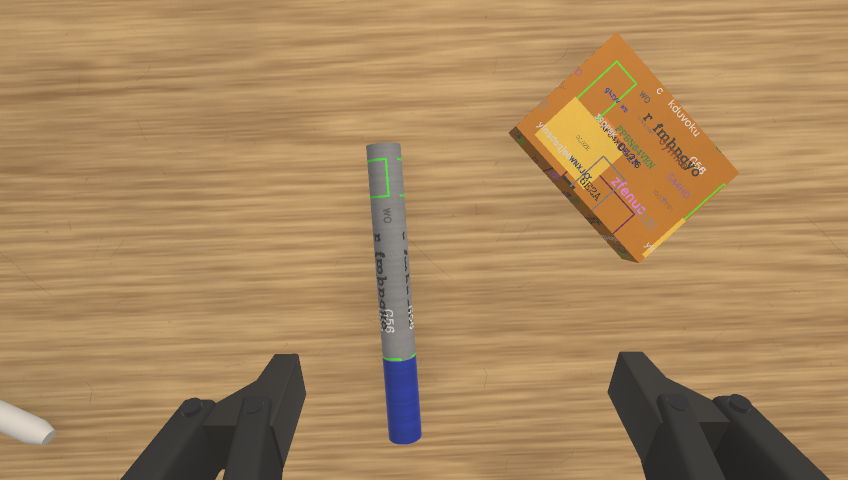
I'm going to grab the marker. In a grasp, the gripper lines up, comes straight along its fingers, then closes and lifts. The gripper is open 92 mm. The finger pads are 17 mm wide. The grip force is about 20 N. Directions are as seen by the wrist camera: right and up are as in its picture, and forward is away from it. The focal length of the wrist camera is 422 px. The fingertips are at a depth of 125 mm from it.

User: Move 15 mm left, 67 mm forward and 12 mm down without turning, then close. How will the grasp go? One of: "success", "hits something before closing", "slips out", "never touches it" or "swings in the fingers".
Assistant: slips out

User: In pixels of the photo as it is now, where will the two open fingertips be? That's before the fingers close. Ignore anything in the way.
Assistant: (313, 353) and (514, 351)
